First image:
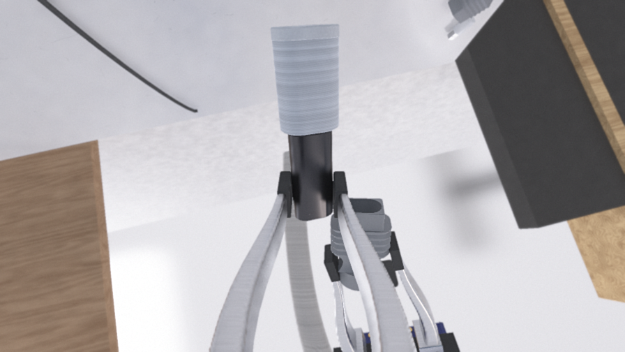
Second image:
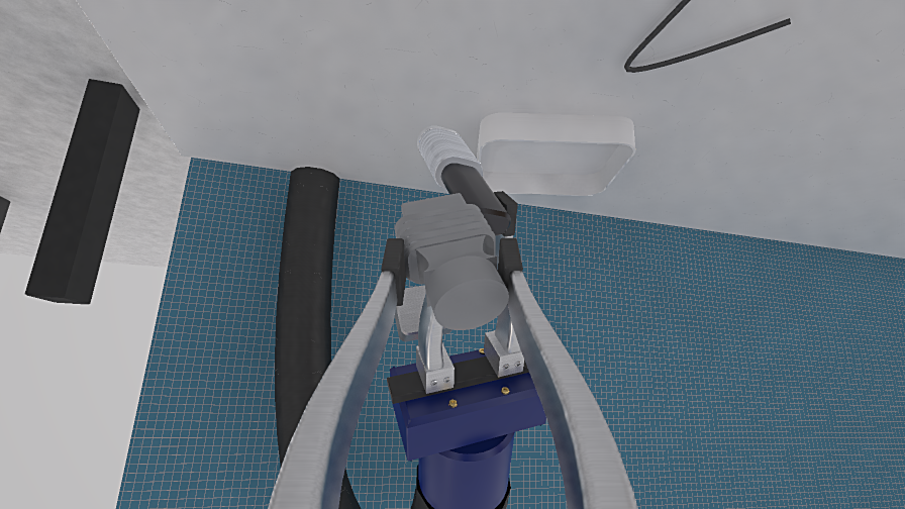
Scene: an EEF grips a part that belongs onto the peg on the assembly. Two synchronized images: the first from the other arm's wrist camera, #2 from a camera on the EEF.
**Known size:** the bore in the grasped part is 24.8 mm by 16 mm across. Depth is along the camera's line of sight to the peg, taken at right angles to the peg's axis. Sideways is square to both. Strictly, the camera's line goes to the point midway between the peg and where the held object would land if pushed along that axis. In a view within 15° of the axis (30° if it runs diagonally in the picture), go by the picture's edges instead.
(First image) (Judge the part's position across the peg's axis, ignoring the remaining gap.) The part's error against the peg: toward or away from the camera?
Away

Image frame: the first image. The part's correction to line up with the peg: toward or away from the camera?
Toward

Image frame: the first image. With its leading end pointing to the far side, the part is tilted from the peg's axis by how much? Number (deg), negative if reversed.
1

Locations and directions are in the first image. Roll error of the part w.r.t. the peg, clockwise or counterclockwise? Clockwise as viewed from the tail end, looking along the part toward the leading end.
counterclockwise

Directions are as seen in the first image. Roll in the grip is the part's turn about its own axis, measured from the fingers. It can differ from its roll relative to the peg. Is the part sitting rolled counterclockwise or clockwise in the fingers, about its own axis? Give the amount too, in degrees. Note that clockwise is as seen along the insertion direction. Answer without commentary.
3° counterclockwise

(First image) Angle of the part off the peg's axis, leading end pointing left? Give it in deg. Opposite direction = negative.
0

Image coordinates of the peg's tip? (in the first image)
[313, 214]

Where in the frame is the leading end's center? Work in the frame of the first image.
[361, 205]

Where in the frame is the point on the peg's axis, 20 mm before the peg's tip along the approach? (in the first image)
[315, 241]

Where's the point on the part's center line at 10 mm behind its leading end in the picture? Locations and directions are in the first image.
[360, 219]

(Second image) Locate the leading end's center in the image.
[432, 215]

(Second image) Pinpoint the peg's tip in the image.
[490, 224]

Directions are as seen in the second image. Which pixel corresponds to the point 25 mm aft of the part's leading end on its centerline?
[446, 247]

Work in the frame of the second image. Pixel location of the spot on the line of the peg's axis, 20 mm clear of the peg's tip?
[505, 248]

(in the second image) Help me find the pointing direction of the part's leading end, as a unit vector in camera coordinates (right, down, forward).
[-0.27, -0.60, 0.76]

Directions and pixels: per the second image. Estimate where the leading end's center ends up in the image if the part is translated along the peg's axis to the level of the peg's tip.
[432, 214]

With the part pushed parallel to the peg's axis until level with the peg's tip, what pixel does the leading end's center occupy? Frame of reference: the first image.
[361, 205]
